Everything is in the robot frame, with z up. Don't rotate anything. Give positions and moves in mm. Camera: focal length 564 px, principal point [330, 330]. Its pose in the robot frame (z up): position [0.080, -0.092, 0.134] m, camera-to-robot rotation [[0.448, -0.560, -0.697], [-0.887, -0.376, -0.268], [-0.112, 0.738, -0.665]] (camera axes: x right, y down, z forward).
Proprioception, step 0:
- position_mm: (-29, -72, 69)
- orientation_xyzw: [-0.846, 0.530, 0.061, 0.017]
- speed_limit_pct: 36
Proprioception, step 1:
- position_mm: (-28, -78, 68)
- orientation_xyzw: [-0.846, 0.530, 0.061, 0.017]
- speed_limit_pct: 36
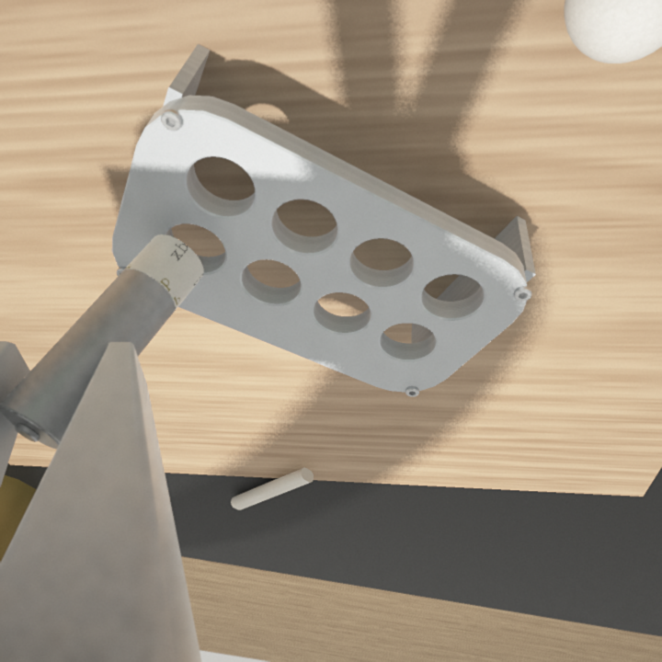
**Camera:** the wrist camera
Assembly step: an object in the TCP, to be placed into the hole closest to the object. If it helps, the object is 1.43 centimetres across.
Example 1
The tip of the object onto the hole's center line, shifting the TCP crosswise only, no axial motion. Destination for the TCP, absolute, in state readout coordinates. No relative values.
(-30, -81, 68)

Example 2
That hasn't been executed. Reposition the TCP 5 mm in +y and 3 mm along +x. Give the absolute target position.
(-25, -73, 68)
